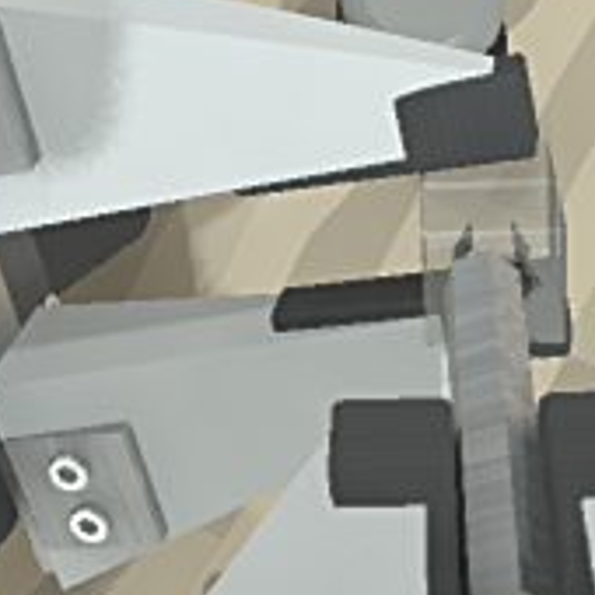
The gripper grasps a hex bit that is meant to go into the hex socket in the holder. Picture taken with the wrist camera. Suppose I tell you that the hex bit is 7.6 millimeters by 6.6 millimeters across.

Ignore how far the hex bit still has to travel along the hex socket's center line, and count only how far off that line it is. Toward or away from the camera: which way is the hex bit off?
Toward the camera
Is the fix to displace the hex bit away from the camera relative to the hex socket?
Yes
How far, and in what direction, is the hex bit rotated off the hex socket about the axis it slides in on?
18 degrees counterclockwise
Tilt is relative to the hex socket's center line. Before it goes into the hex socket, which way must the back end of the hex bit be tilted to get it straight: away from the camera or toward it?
The back end must be tilted 7° toward the camera.
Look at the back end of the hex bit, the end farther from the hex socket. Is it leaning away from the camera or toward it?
Away
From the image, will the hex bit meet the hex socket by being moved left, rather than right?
No
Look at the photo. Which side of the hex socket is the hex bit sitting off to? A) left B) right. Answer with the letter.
A
